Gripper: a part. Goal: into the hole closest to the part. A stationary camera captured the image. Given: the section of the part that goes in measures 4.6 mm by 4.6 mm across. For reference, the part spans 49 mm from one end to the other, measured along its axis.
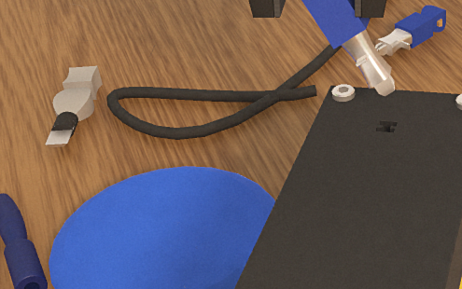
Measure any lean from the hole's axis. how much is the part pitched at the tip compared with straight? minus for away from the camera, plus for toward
+19°
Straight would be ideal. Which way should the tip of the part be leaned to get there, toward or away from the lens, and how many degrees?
Away from the lens, 19°
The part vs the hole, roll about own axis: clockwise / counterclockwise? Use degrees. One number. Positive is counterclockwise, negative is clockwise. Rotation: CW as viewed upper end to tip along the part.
13
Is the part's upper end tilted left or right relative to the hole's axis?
left
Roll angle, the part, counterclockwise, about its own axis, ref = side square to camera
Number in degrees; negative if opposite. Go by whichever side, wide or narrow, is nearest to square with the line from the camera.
-12
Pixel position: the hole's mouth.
(386, 126)
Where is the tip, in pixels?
(389, 92)
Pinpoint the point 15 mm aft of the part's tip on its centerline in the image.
(360, 46)
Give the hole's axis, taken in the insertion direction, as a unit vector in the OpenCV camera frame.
[0.11, 0.78, 0.61]
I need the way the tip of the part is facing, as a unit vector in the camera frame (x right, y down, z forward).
[0.56, 0.80, 0.23]
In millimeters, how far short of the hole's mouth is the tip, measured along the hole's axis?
11.6 mm
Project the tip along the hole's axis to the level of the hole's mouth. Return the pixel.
(391, 126)
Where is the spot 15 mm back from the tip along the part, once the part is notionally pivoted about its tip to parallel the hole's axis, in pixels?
(387, 44)
